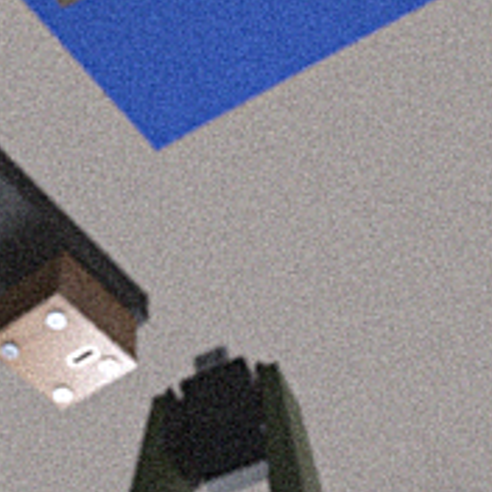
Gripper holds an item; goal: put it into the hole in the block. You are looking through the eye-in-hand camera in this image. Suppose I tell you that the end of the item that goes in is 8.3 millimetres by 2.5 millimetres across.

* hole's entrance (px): (83, 356)
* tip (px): (209, 353)
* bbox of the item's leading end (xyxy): [191, 344, 228, 362]
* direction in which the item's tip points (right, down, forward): [-0.17, -0.53, 0.83]
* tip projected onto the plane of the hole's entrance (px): (199, 263)
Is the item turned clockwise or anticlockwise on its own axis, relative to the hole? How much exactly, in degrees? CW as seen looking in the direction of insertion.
Unclear from this view: probably between 20° clockwise and 10° anticlockwise. A closer look or another angle would help.
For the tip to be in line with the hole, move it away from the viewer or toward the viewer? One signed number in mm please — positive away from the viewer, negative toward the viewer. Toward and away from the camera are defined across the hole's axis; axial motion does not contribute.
31.4
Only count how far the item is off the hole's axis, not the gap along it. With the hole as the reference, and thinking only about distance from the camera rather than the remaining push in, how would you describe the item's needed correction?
Further from the camera
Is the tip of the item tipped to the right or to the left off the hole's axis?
left
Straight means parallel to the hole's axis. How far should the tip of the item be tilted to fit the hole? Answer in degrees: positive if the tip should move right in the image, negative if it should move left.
+5°
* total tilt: 5°
